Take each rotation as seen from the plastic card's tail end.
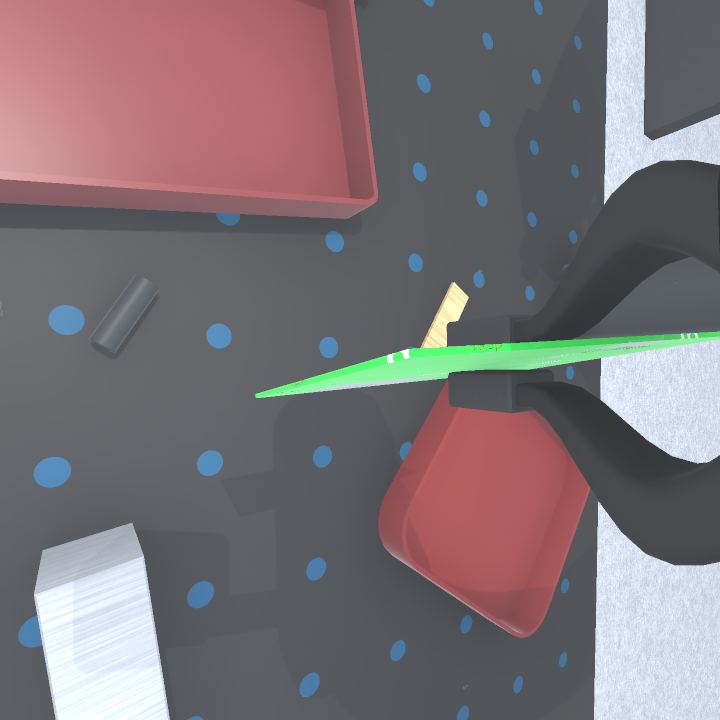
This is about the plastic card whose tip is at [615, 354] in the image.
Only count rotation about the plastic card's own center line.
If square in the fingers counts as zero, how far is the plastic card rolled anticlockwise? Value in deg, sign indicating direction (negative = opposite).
8
